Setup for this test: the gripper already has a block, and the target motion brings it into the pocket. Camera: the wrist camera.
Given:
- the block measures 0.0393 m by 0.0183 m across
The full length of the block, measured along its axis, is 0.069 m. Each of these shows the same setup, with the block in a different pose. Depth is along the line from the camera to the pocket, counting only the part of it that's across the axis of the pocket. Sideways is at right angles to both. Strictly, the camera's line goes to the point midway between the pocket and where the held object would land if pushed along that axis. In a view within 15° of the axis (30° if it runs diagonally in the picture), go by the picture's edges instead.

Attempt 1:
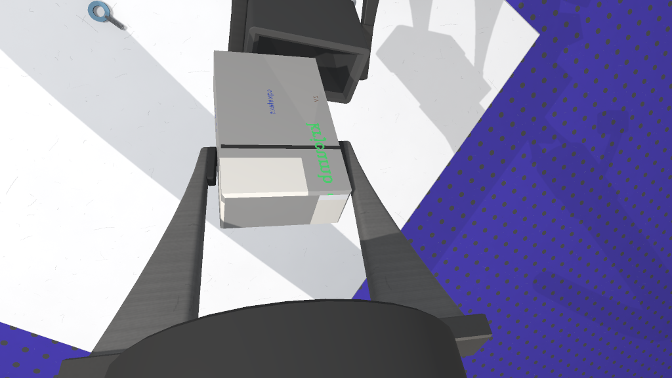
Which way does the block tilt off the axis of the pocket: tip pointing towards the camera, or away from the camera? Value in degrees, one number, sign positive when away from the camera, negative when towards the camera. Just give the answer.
-3
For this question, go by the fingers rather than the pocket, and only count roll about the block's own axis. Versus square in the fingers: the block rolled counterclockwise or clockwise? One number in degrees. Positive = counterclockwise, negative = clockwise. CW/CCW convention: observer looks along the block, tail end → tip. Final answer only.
-9

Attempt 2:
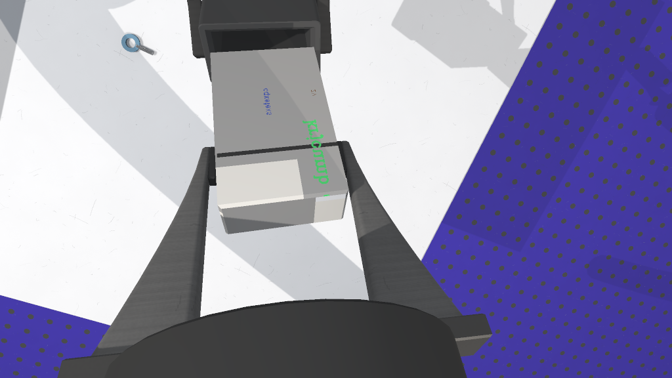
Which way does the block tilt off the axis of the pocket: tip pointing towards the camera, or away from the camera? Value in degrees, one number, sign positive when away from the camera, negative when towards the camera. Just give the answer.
-6
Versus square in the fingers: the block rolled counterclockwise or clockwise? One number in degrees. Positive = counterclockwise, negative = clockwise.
0

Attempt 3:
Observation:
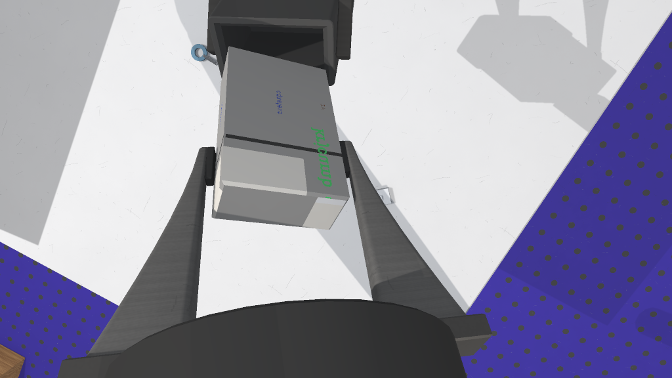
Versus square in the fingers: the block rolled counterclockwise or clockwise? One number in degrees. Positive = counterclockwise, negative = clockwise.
-17

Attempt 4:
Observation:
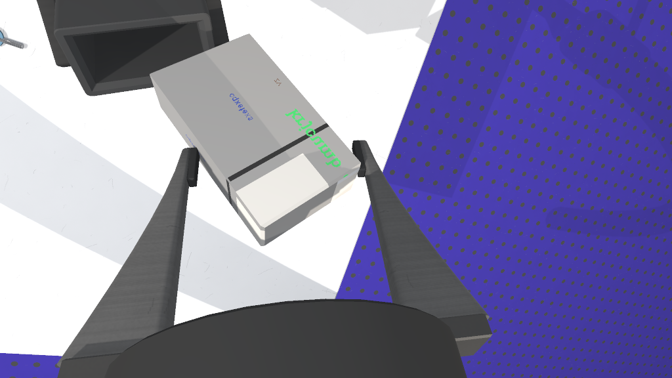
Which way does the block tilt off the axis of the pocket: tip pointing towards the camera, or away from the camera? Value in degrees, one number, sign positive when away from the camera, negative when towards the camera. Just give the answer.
-7
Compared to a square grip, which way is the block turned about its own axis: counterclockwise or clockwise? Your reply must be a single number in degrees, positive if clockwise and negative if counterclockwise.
4

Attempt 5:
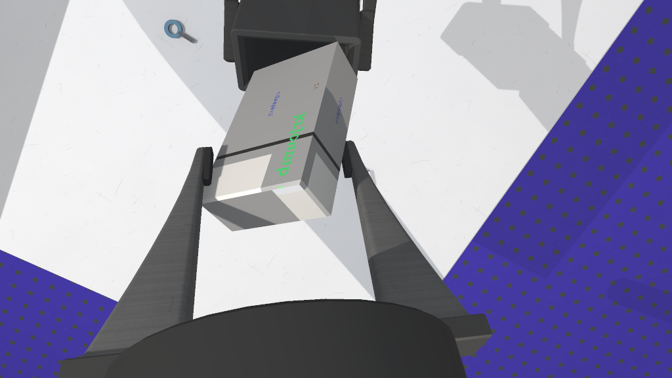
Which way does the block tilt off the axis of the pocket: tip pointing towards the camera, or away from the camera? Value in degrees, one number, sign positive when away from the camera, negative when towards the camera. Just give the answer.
-2
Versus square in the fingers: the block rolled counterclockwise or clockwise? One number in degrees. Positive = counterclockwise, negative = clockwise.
31

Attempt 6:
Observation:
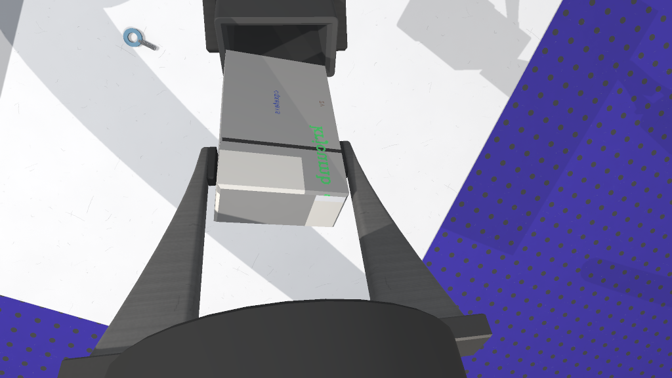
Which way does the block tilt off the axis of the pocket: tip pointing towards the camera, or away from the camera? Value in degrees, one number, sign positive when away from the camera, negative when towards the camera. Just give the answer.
0
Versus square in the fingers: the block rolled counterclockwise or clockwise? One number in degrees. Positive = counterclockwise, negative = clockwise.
-12

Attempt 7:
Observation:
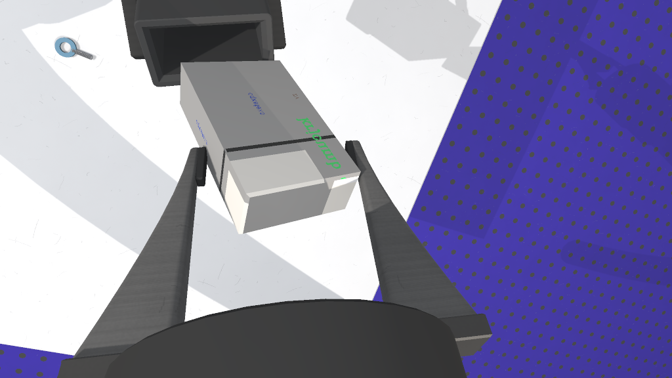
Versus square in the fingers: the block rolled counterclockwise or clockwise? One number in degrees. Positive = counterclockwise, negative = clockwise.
-13

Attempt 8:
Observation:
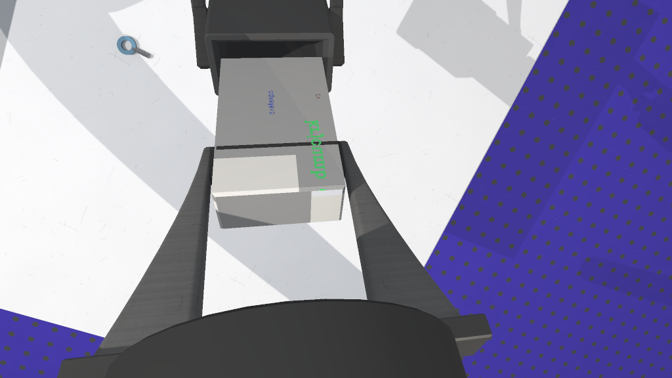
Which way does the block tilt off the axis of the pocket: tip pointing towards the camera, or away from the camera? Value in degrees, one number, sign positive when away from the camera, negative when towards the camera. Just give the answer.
0
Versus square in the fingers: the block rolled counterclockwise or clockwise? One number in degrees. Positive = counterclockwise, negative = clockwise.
0
